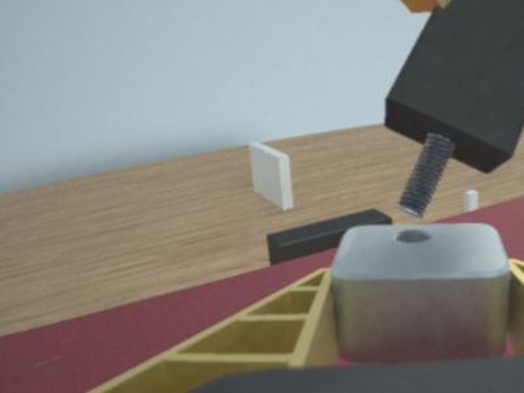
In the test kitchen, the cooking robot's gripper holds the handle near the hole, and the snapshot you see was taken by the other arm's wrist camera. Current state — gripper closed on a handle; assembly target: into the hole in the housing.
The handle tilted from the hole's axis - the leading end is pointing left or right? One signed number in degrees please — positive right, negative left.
-26

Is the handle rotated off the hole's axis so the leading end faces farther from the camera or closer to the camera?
Closer

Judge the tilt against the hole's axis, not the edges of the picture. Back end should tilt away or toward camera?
toward
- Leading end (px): (408, 212)
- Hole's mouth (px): (412, 236)
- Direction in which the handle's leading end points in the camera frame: [-0.42, 0.91, -0.07]
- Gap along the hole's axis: 5.4 mm
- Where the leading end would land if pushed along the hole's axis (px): (409, 232)
